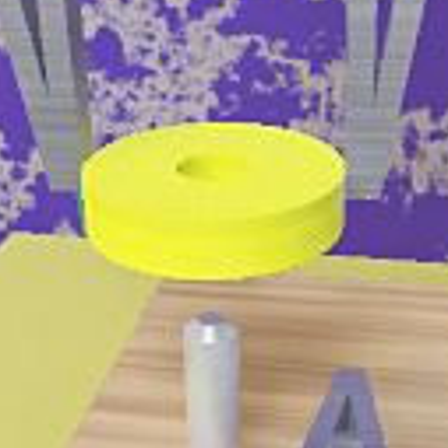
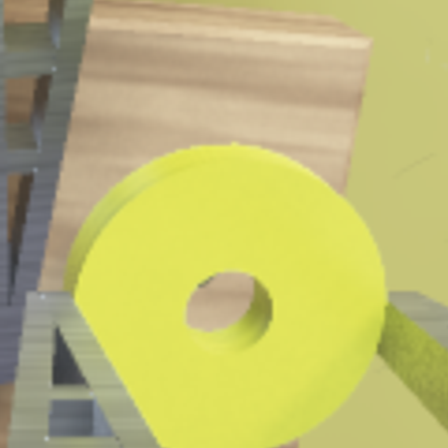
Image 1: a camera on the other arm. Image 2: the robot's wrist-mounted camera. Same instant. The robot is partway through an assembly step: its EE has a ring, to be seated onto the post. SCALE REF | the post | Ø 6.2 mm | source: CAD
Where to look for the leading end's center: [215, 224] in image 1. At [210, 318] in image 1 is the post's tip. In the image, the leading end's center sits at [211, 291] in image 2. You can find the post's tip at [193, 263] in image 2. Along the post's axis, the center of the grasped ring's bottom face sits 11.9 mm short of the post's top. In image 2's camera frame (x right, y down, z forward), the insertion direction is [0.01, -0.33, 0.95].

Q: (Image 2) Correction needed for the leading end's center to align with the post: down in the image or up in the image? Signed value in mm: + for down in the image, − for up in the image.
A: 1

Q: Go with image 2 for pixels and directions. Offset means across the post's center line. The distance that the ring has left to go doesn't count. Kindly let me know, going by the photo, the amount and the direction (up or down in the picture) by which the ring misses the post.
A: Up, 1 mm

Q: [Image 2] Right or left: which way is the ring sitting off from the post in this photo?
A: left

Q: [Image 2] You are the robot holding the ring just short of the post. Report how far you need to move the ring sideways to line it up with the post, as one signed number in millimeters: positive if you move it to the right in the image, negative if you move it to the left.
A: +1 mm
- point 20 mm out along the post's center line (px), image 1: [205, 148]
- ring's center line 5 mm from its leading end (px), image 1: [214, 180]
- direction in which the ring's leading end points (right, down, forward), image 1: [0.01, 0.84, 0.54]
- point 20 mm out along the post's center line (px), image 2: [243, 330]
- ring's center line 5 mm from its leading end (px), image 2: [224, 307]
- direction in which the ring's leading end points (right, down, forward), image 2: [0.00, -0.32, 0.95]
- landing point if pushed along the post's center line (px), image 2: [183, 253]
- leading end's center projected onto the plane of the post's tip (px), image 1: [218, 323]

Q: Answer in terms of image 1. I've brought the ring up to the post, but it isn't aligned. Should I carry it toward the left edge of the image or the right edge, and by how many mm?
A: The left edge, 1 mm
